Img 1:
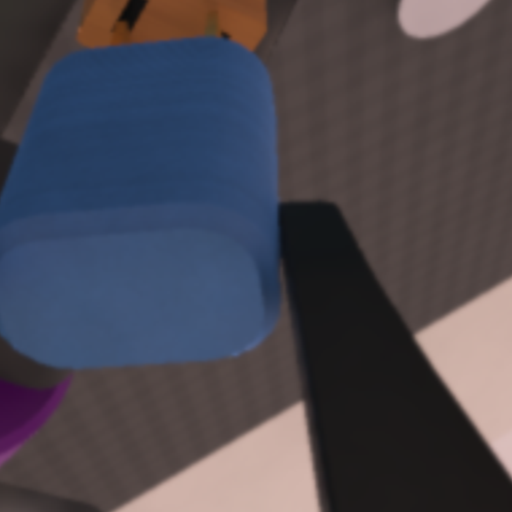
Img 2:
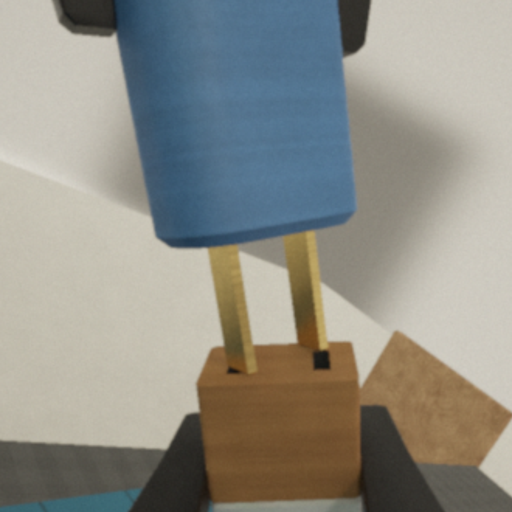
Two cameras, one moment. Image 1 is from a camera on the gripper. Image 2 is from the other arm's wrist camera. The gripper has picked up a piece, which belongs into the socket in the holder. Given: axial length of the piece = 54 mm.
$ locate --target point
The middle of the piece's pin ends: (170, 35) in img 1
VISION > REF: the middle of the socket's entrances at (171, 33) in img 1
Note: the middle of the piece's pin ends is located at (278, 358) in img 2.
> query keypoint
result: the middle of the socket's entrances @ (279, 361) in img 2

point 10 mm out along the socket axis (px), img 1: (167, 76)
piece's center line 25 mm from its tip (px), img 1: (154, 133)
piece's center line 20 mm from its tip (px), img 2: (259, 225)
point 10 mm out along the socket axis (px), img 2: (275, 298)
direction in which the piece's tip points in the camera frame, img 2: [0.12, 0.95, 0.27]
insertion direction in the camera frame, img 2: [0.04, 0.93, 0.36]
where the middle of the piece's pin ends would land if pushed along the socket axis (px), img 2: (279, 361)
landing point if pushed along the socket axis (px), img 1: (170, 33)
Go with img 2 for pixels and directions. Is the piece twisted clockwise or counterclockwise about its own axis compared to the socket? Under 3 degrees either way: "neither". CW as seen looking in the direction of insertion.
counterclockwise
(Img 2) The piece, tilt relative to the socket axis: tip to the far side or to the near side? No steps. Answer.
near side
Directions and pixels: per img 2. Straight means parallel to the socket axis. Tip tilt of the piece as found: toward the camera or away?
As found, the tip is tilted 6° toward the camera.
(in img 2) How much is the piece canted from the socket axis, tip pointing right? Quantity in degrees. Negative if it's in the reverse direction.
+4
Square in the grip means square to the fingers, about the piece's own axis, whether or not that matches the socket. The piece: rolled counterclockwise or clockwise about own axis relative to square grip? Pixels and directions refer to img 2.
counterclockwise
